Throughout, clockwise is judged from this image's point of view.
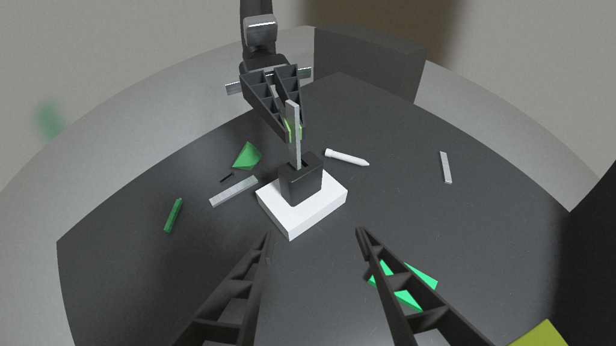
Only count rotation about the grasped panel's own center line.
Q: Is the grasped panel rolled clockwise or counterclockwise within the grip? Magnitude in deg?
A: Counterclockwise, 19°
